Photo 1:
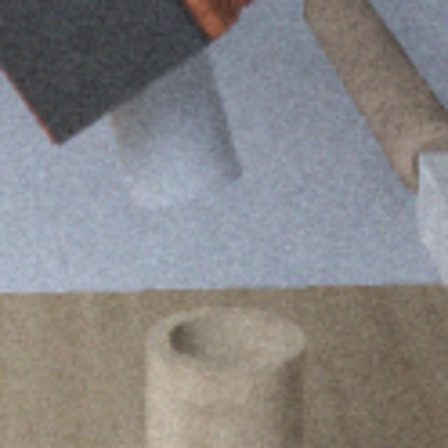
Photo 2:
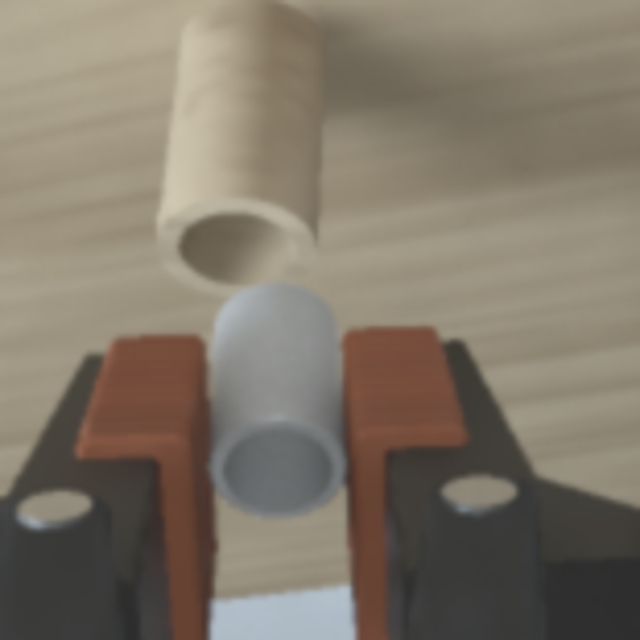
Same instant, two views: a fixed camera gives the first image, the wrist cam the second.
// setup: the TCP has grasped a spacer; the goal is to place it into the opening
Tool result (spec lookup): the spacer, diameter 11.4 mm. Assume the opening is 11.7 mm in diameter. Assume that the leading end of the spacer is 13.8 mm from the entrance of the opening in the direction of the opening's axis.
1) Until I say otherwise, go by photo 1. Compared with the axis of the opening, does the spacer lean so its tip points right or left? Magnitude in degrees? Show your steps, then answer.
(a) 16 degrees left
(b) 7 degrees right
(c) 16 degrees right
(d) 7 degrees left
Tip at [188, 188]
10 mm back along its center line: [161, 94]
If it were straight, that would be at [189, 93]
The difference has a component of 28.0 px left
At about 10.01 px/mm, that's 28.0 / 10.01 = 2.8 mm
Its back end leans asin(2.8 / 10) = 16° that way, so its tip points right
=> c

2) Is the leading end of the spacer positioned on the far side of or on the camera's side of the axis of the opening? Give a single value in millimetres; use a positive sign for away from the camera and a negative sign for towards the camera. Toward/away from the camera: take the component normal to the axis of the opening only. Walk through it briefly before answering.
Photo 1: tip at [188, 188], opening at [225, 338]
Photo 2: tip at [276, 333], opening at [236, 249]
Let g be the gap along the axis, d the offset away from photo 1's camera, and s the offset to the right in photo 1
s ≈ -3.9 mm
In photo 1 it looks 14.9 mm out along the axis: 0.91 g + 0.4 d = 14.9
In photo 2 it looks 4.2 mm across the axis (right is positive): 0.95 d + 0.32 s = 4.2
Solving: g = 13.9 mm, d = 5.7 mm
=> +5.7

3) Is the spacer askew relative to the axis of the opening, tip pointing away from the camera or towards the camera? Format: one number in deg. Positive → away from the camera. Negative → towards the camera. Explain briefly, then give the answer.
If it were straight, the spacer would be seen about 70° from end-on
It's seen about 78° from end-on
Its back end leans 78 - 70 = 8° away from the camera, so its tip points towards the camera
=> -8

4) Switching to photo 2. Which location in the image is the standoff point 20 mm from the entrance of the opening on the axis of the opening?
[223, 420]

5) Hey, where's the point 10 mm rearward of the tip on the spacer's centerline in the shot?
[277, 402]

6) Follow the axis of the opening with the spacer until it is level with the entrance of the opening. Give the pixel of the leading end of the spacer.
[283, 217]

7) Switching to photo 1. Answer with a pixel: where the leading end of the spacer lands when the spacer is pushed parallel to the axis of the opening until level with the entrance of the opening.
[187, 314]

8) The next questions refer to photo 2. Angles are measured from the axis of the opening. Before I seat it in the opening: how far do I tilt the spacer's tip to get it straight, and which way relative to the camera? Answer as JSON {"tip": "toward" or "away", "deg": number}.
{"tip": "toward", "deg": 18}

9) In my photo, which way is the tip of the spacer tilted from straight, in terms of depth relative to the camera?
Away from the camera
